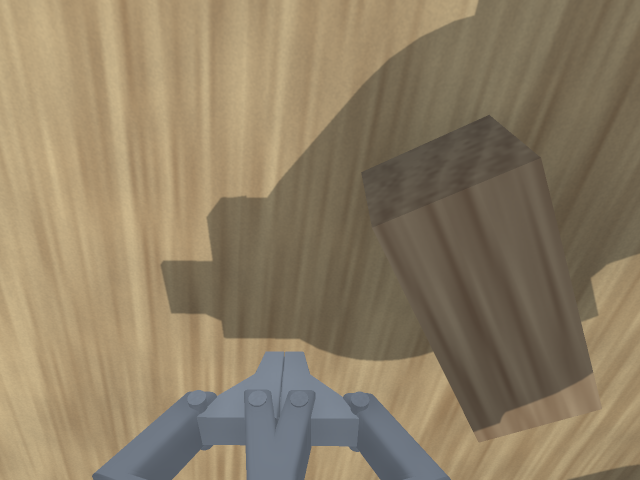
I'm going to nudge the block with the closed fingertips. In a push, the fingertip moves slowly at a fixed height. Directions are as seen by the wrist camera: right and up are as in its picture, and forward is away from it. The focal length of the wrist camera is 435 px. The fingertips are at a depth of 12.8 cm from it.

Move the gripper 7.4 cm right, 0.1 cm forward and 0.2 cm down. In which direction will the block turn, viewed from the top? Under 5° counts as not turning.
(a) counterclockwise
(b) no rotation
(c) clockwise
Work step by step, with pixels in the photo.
The push goes from (285, 365) to (534, 371).
In the photo, it goes mostly right.
The center of mass is at (483, 292).
The push's line passes below the center of mass.
Pushing right, below the center of mass, turns it counterclockwise.
Answer: a
